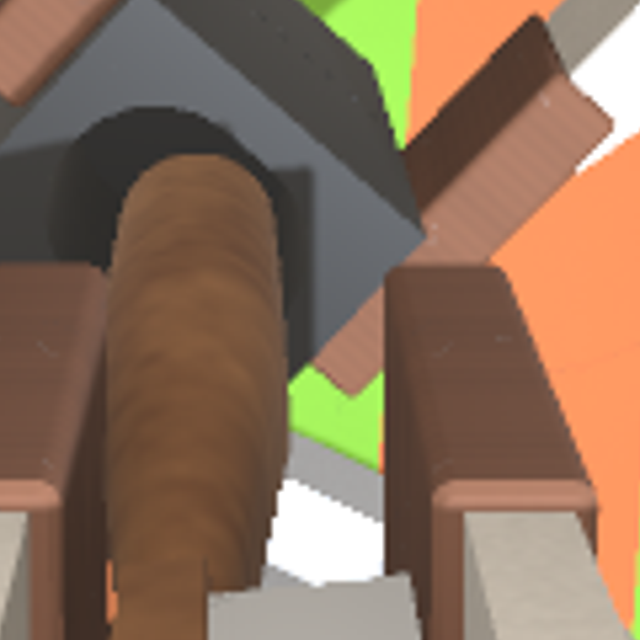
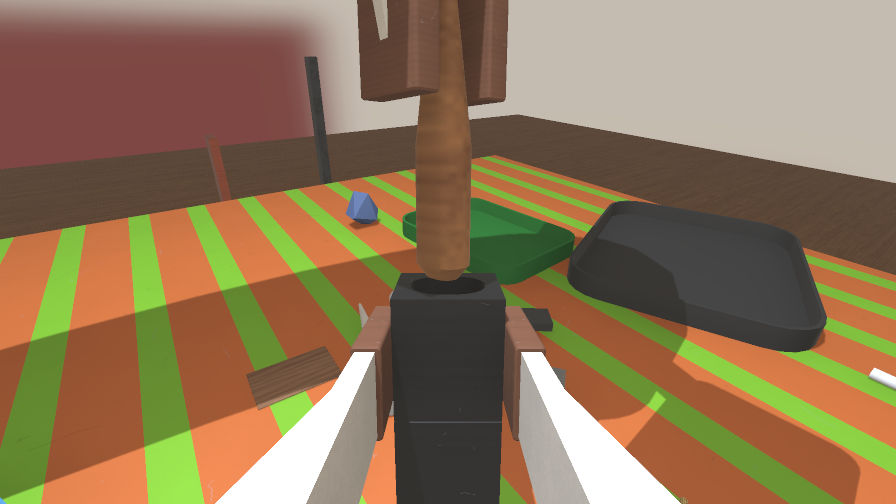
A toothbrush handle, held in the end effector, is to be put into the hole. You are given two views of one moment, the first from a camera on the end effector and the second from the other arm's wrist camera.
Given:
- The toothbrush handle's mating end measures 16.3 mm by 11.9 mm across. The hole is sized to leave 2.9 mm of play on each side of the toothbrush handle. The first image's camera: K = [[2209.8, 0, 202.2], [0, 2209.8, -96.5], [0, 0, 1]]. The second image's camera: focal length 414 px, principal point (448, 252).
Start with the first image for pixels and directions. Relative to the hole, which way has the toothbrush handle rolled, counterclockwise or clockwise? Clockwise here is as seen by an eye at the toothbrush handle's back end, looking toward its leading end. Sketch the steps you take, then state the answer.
Across its leading end, its midline runs from (156, 247) to (246, 236)
Matched to the hole, that would run from (171, 274) to (231, 209)
So it's rolled about 42° clockwise
Answer: Clockwise

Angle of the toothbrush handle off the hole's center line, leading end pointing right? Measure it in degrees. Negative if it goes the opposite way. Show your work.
Leading end at (201, 242)
50 mm back along its center line: (188, 481)
If it were straight, that would be at (187, 488)
The difference has a component of 0.5 px right
At about 17.72 px/mm, that's 0.5 / 17.72 = 0.0 mm
Its back end leans asin(0.0 / 50) = 0° that way
Answer: 0

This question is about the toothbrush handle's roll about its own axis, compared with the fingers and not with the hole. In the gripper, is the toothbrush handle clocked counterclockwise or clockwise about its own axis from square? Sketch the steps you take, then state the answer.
Across its leading end, its midline runs from (156, 247) to (246, 236)
Square in the fingers, that would run from (156, 242) to (246, 241)
So it's rolled about 6° counterclockwise
Answer: Counterclockwise
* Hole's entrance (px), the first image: (176, 232)
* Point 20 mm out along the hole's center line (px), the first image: (168, 308)
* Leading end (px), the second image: (442, 276)
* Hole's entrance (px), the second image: (448, 284)
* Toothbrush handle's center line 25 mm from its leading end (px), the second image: (442, 189)
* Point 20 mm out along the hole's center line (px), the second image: (448, 217)
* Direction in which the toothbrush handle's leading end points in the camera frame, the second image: [0.00, 0.97, 0.22]
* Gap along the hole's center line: 3.0 mm
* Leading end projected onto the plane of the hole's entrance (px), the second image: (442, 286)
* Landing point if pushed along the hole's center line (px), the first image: (202, 231)

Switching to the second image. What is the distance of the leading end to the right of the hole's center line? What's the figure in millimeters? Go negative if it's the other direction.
-1.5
